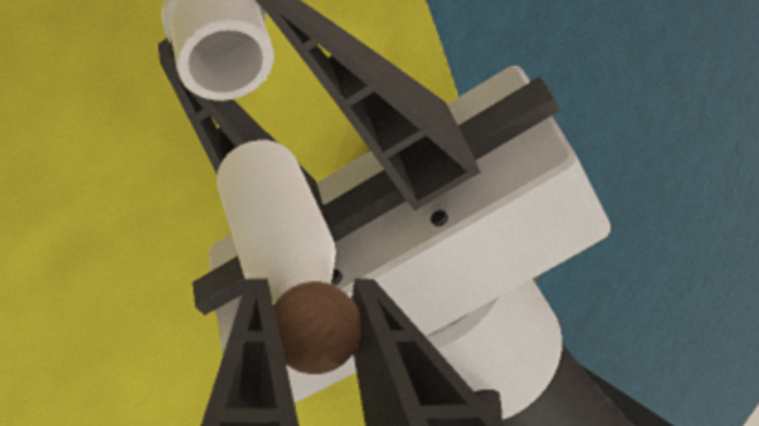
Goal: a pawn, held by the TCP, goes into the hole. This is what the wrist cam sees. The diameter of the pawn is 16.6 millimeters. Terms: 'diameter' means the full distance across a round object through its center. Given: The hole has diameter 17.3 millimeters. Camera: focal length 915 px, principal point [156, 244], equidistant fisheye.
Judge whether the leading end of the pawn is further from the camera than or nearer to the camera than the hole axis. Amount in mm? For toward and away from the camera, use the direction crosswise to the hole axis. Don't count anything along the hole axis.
further, 3.3 mm

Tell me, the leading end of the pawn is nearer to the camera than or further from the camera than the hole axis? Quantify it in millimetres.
further, 3.3 mm

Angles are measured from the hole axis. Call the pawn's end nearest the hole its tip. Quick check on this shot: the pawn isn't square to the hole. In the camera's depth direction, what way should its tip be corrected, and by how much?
Toward the camera, 9°

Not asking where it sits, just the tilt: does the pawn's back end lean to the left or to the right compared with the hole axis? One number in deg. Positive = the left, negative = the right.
-4
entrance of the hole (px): [225, 61]
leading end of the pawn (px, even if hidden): [257, 175]
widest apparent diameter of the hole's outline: 76 px
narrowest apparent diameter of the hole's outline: 62 px
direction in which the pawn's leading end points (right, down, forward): [-0.11, -0.57, 0.81]
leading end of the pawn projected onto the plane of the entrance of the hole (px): [231, 72]
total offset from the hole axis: 3.4 mm
